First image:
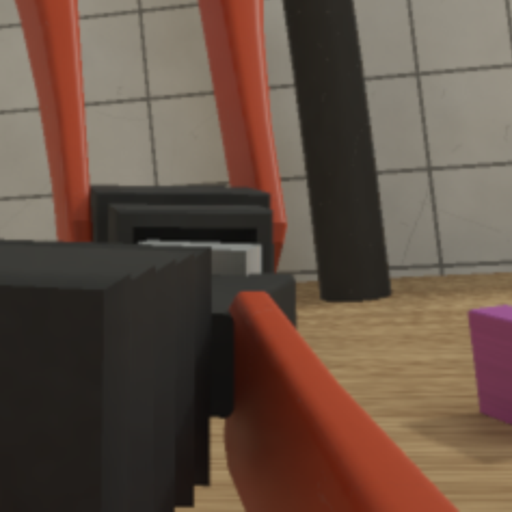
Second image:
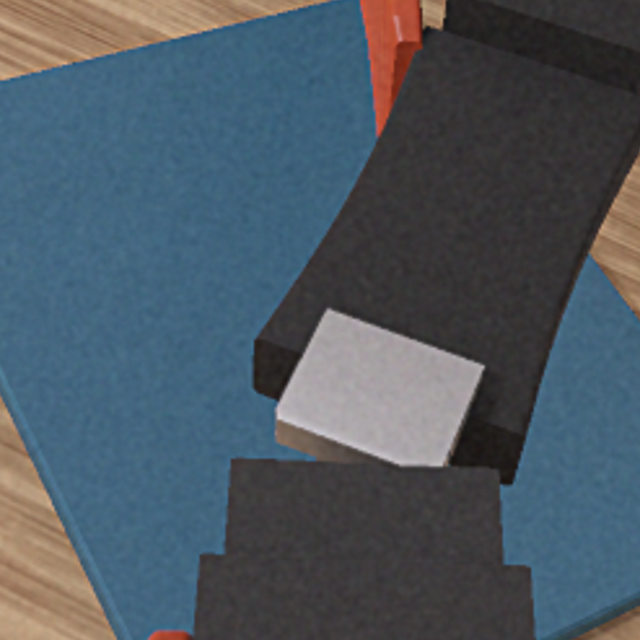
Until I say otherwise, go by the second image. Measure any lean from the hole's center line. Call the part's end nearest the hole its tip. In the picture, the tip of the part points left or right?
left
